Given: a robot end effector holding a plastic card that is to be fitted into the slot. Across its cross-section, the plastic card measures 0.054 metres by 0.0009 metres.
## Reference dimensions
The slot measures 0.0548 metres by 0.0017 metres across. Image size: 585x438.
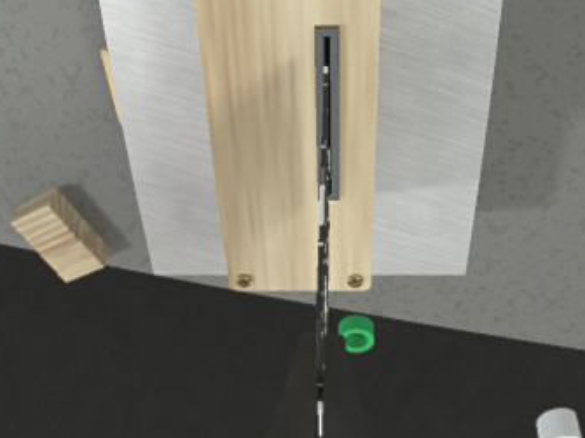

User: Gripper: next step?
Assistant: It's lined up and straight, so push it straight in.
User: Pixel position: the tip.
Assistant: (327, 151)
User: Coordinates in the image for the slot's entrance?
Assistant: (327, 121)
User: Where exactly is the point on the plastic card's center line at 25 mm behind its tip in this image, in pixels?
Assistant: (325, 210)
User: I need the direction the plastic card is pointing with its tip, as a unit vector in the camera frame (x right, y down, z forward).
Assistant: [0.00, -0.67, 0.74]
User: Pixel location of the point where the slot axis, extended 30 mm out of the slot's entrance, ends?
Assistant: (326, 185)
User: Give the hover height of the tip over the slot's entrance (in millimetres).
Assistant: 14.5
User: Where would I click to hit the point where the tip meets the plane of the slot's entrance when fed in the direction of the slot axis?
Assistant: (327, 122)
